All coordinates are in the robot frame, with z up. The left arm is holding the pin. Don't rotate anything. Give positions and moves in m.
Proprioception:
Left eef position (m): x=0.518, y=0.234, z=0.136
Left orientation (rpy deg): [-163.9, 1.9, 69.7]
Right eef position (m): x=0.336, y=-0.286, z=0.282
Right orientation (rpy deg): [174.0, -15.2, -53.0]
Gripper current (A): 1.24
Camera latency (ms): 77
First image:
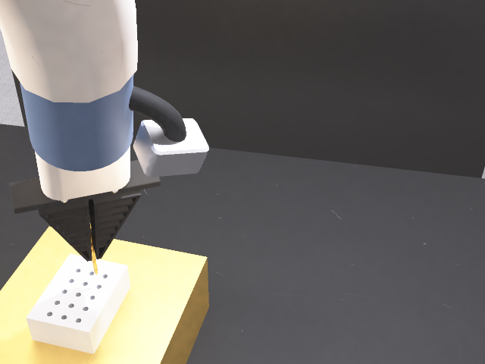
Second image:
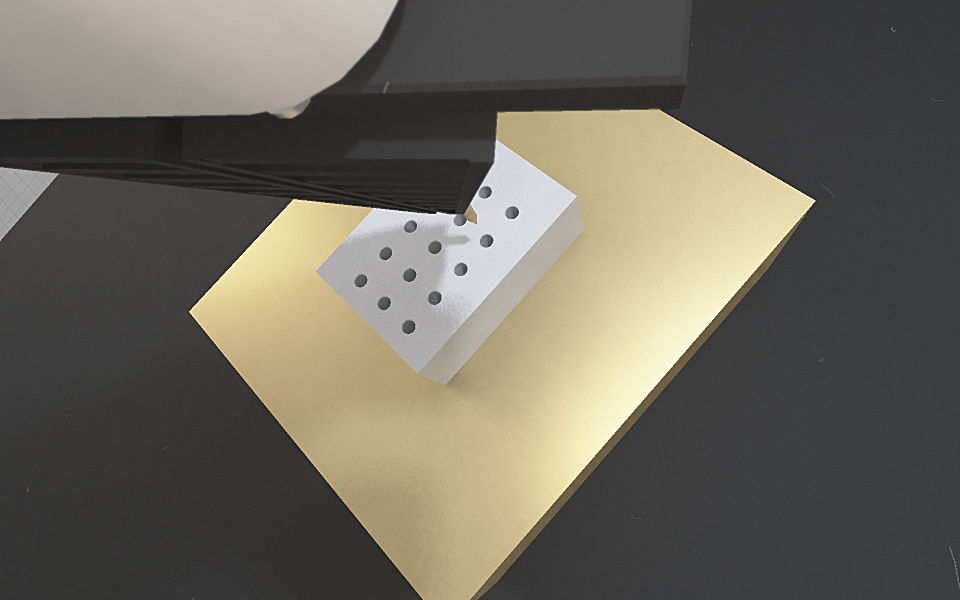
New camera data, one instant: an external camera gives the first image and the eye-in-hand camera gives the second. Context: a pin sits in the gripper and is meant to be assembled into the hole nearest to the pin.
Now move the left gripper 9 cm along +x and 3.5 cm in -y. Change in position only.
x=0.090, y=-0.035, z=0.000
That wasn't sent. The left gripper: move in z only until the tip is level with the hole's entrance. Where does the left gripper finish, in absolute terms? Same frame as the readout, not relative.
x=0.518, y=0.234, z=0.124
